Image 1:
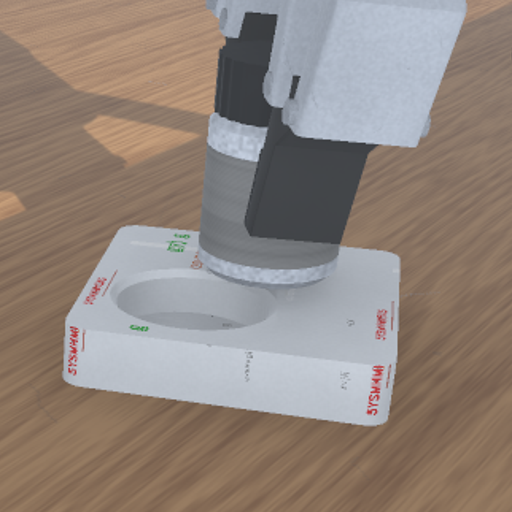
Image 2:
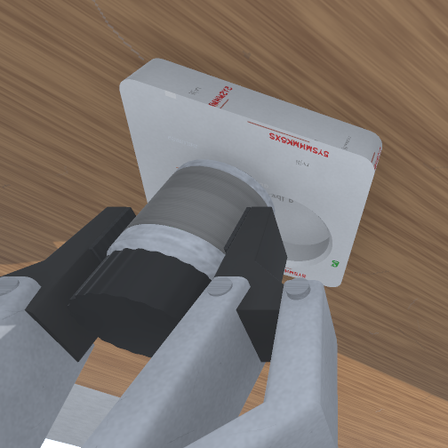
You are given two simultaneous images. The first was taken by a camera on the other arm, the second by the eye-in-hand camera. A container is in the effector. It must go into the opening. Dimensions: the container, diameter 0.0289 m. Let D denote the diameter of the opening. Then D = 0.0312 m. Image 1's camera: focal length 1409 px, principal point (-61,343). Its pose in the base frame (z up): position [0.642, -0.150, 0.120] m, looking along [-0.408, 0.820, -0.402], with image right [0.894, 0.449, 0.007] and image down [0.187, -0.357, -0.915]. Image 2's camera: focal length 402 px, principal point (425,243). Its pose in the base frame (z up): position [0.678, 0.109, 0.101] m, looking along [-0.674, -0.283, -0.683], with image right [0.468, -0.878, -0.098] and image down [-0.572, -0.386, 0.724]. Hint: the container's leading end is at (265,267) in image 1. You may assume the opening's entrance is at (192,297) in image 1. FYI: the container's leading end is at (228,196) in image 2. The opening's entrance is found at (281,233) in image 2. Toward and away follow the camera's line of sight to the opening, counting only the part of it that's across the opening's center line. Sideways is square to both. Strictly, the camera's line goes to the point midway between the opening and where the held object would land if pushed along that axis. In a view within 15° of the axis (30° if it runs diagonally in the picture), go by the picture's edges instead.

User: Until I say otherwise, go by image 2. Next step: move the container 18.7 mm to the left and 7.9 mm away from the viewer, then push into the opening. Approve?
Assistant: No. That move goes the wrong way. Move the container 18.7 mm to the right and 7.9 mm away from the viewer. Then push it straight in.
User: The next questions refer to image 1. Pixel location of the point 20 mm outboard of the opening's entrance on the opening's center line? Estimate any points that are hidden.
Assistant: (200,205)
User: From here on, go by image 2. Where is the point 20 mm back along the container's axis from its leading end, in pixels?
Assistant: (195,245)
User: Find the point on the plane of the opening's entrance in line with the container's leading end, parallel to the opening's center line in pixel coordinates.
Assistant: (232,190)
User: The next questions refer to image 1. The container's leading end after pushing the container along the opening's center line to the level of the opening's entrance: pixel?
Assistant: (264,279)
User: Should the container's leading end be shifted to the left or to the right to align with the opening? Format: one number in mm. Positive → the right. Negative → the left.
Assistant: -14.3
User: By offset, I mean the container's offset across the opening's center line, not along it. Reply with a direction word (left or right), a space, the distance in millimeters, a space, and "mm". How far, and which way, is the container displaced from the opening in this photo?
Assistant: right 14.3 mm
